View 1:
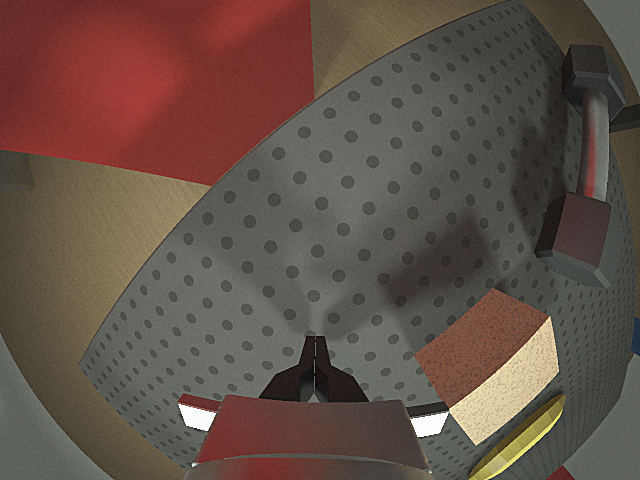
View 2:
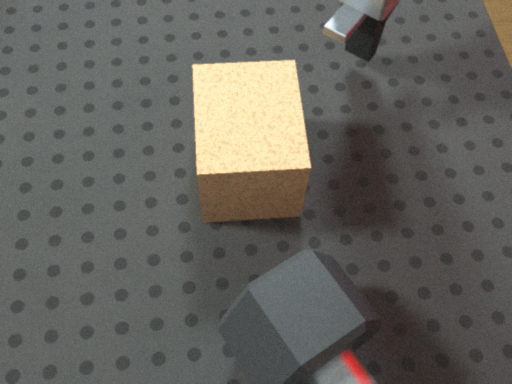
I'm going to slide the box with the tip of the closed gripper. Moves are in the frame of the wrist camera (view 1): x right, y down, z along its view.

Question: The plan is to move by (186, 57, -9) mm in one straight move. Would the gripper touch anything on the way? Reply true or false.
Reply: true

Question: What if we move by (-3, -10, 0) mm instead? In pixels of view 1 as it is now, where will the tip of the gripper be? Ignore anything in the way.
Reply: (309, 332)

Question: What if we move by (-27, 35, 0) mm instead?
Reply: (267, 402)
